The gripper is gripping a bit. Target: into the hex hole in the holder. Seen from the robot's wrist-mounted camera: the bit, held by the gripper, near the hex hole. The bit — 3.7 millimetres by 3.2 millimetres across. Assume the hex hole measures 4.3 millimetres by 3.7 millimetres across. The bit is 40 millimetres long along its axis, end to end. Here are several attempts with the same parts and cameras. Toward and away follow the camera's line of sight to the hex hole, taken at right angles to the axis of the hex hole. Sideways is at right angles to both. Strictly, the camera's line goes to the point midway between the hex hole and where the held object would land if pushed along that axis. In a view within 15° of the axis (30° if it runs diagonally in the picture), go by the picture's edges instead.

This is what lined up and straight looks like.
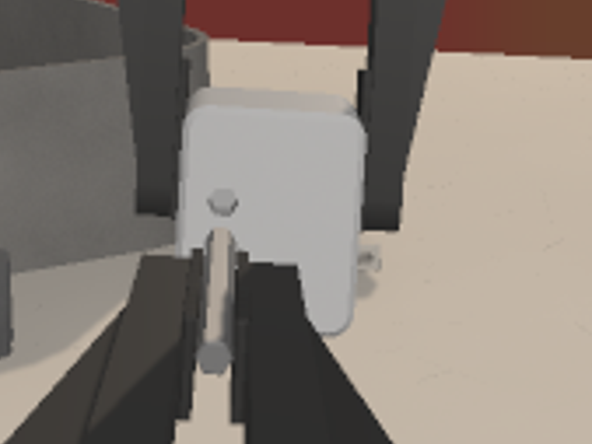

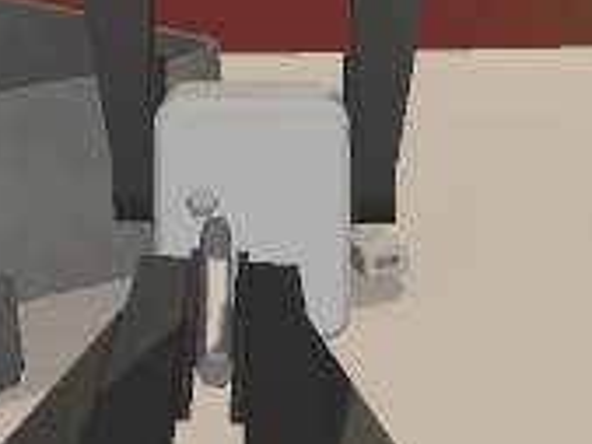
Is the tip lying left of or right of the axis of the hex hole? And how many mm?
right, 2.1 mm
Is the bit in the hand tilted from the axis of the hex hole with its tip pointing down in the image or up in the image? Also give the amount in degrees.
up, 5°
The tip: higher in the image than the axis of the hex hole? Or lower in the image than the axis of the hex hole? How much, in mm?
lower, 1.7 mm
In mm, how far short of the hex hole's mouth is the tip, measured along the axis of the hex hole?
Unclear from nearly end-on: probably 4 to 23 mm. A side view would help.

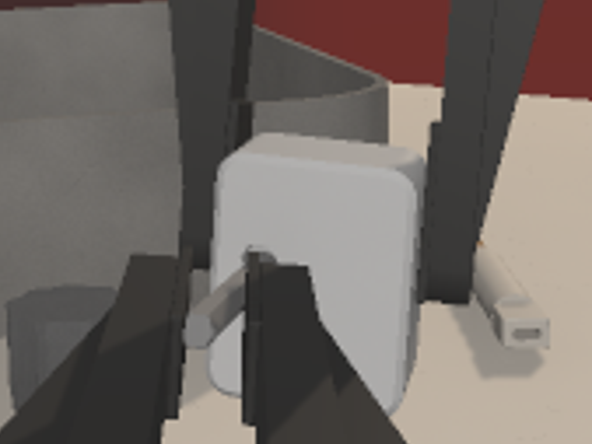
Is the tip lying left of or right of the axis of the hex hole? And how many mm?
right, 1.3 mm
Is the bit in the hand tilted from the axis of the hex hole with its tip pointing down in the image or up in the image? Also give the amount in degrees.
down, 6°
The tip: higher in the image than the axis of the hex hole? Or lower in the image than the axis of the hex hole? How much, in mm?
lower, 0.1 mm
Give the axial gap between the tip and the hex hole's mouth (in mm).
1.8 mm

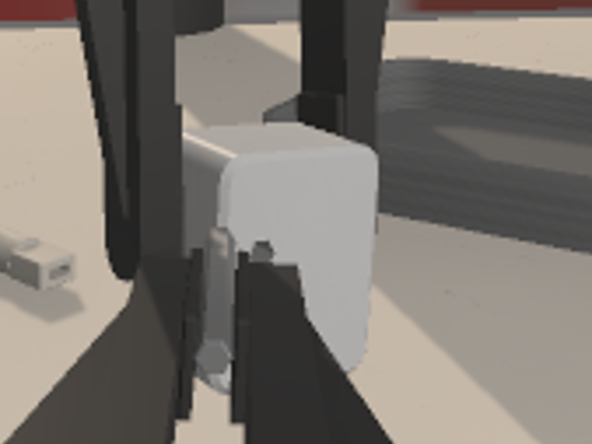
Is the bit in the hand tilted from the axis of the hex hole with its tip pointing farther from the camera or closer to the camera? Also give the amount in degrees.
farther, 30°
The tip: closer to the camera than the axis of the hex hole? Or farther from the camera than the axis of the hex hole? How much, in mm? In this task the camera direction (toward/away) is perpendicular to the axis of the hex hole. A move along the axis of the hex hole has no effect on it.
closer, 7.2 mm
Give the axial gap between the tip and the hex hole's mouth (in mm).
1.0 mm

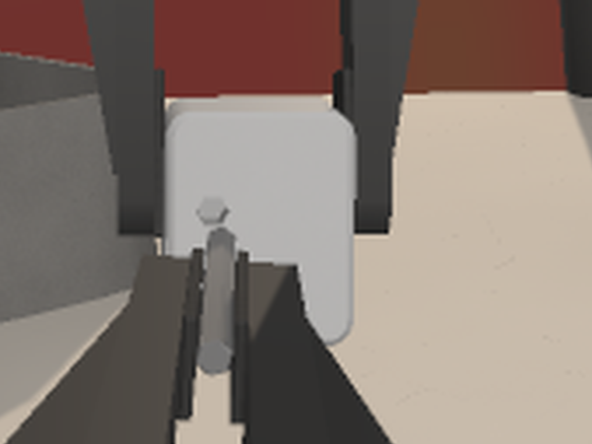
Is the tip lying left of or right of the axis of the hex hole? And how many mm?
right, 0.3 mm
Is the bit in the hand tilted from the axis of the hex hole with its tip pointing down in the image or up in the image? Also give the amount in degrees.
up, 3°
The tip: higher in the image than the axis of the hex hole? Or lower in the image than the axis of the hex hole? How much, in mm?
lower, 1.3 mm
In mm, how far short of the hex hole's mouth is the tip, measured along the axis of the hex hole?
Unclear from nearly end-on: probably 8 to 27 mm. A side view would help.

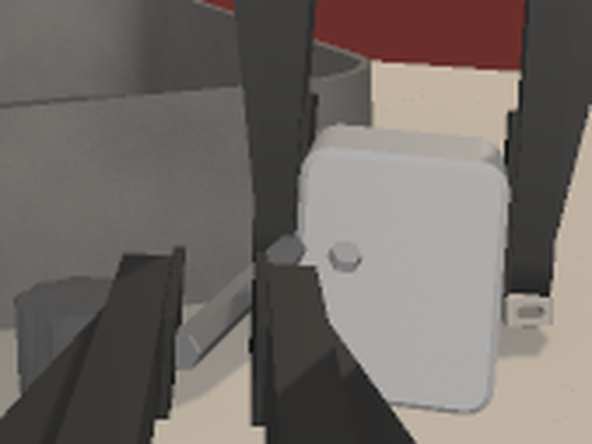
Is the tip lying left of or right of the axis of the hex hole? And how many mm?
left, 6.2 mm
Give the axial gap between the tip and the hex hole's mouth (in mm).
0.4 mm

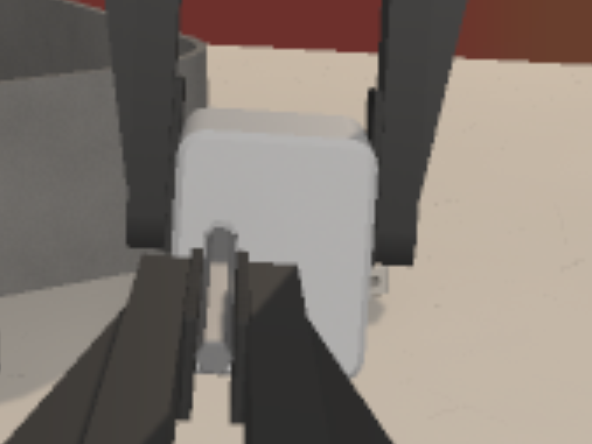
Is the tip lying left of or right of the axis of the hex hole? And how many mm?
0.0 mm
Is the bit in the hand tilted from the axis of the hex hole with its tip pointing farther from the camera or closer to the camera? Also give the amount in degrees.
0°
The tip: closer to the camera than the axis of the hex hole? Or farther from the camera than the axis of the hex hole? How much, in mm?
0.0 mm
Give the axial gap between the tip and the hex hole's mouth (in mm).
1.9 mm

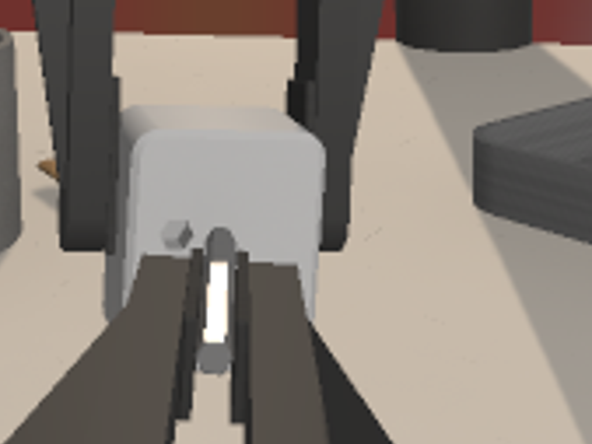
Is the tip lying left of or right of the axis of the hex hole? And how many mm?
right, 5.0 mm
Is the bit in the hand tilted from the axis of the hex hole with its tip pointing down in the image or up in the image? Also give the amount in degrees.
down, 1°
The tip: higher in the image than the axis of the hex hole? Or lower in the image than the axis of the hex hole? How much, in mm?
lower, 0.3 mm
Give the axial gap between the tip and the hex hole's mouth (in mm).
2.2 mm
